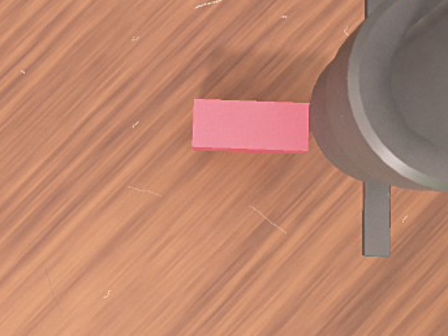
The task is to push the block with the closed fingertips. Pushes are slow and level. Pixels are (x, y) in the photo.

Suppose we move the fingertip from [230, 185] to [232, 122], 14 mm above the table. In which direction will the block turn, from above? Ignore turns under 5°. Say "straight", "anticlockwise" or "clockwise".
clockwise
